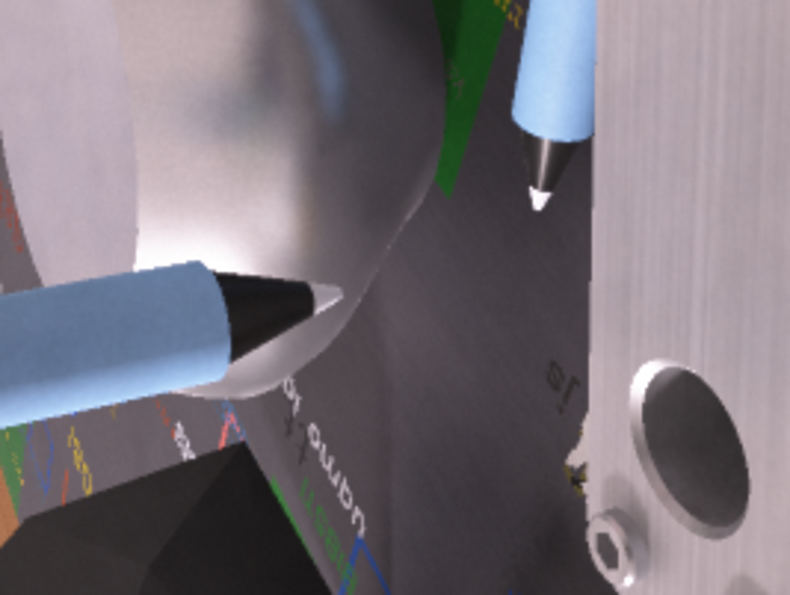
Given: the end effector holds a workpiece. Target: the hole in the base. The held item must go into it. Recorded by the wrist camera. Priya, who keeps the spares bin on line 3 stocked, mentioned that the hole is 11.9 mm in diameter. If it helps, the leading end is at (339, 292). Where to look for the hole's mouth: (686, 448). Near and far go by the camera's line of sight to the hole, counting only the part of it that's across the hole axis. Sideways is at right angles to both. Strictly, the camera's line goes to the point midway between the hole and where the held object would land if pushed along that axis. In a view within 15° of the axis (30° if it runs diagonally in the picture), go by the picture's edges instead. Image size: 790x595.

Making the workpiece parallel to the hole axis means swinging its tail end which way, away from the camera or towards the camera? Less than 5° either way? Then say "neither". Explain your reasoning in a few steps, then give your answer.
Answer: If it were straight, the workpiece would be seen about 65° from end-on
It's seen about 64° from end-on
Its tail end leans 65 - 64 = 1° towards the camera, so its leading end points away from the camera
Answer: neither
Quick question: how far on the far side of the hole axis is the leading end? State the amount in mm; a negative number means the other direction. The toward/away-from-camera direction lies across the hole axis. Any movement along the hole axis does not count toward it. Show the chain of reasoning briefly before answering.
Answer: Leading end at (339, 292), hole at (686, 448)
Gap along the axis ≈ 10.7 mm
Pushed straight in, it lands at (436, 270)
Its miss has a component of 182.8 px away from the camera
Scale that way ≈ 6.07 px/mm
Offset = 182.8 / 6.07 = 30.1 mm
Answer: 30.1
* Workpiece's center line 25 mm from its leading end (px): (92, 342)
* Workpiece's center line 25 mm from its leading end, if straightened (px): (92, 349)
